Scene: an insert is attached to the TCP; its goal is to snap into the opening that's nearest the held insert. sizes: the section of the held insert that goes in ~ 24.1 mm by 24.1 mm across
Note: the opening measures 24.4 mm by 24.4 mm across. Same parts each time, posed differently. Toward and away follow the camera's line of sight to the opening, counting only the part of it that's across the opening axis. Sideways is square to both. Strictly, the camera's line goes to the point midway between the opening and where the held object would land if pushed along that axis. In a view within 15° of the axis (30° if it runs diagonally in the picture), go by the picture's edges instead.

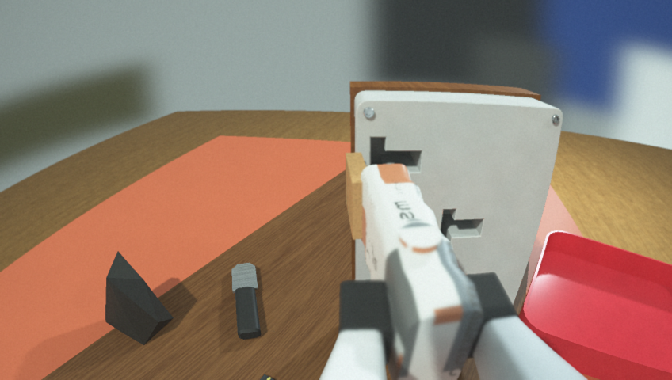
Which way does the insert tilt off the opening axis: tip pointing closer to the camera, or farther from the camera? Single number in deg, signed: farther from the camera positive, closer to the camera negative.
-4
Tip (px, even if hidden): (372, 176)
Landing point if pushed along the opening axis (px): (370, 166)
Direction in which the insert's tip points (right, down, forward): [-0.08, -0.45, 0.89]

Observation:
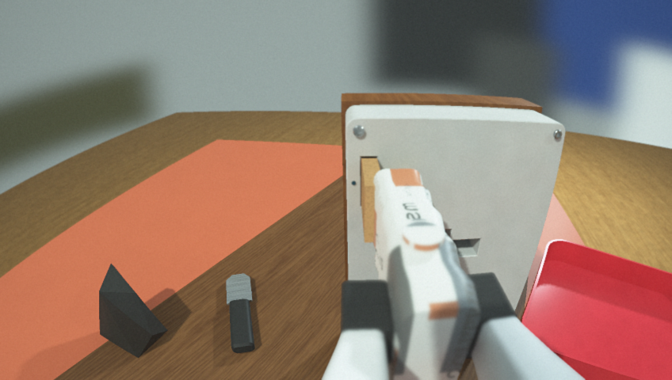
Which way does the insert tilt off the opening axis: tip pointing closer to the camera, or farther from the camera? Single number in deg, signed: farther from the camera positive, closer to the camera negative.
0
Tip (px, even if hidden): (388, 182)
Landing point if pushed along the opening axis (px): (388, 182)
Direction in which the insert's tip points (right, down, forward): [0.01, -0.41, 0.91]

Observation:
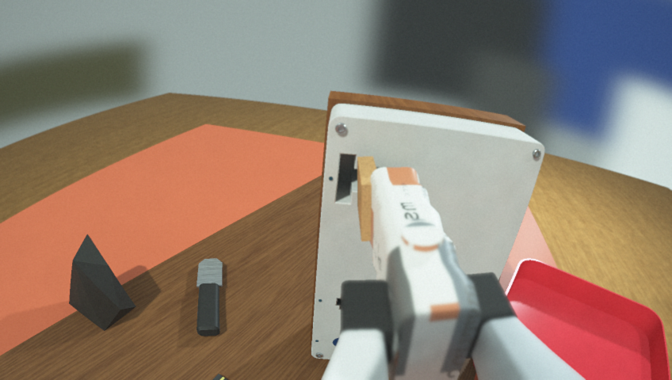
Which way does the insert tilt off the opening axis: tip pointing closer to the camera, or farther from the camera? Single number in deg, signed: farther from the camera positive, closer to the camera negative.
-1
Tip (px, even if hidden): (384, 180)
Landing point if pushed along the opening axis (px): (383, 176)
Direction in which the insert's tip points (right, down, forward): [-0.01, -0.43, 0.90]

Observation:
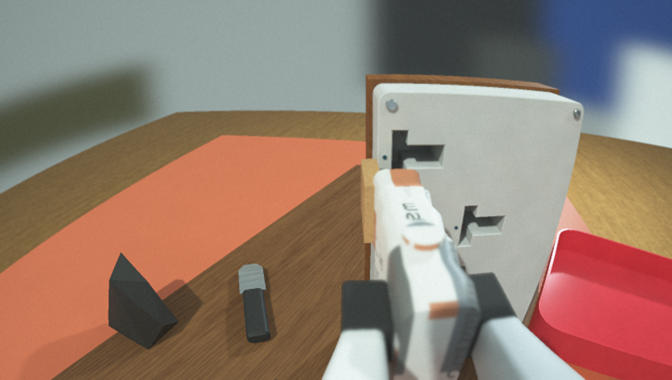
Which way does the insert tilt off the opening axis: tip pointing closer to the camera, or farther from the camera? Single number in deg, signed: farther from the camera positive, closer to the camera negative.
0
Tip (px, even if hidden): (387, 182)
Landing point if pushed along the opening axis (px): (386, 178)
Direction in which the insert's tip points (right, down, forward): [0.01, -0.41, 0.91]

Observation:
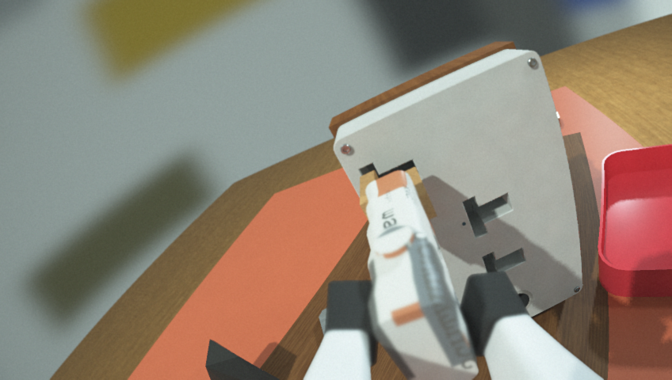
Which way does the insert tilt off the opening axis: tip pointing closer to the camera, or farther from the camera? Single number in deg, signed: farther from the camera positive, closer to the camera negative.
0
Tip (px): (395, 186)
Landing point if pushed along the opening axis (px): (393, 180)
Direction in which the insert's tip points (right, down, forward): [0.05, -0.39, 0.92]

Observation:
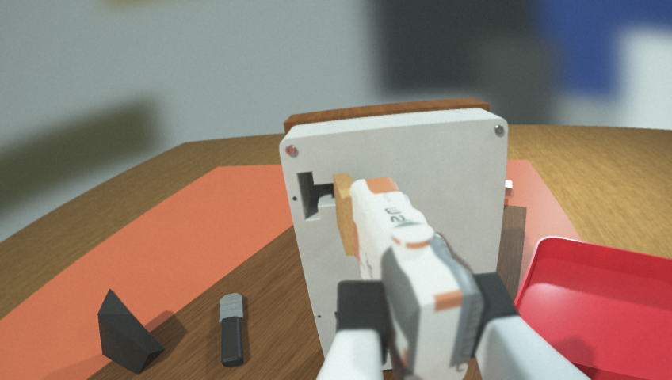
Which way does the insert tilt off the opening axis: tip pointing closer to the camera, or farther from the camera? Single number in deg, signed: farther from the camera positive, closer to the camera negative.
2
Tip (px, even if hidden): (361, 195)
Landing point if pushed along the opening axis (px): (360, 190)
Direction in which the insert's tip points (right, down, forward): [-0.14, -0.33, 0.93]

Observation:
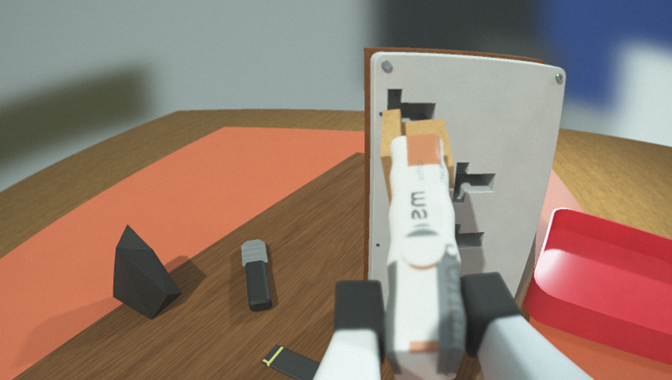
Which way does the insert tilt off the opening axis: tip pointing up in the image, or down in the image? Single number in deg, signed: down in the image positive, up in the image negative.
-20
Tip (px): (415, 131)
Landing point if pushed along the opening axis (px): (403, 115)
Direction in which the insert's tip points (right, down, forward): [0.11, -0.70, 0.71]

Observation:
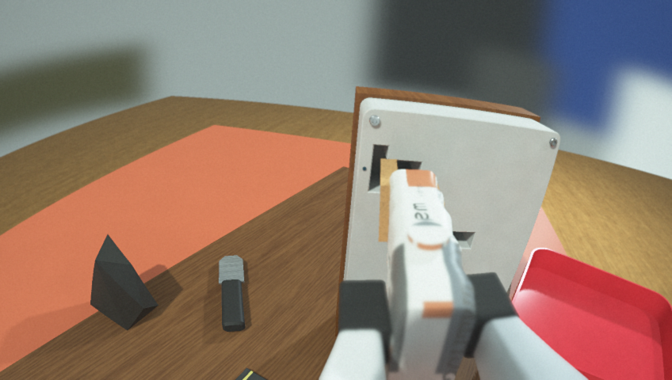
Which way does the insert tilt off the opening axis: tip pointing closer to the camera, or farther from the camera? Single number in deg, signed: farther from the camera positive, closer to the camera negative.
3
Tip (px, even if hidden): (406, 183)
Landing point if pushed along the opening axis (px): (402, 172)
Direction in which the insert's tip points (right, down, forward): [0.11, -0.40, 0.91]
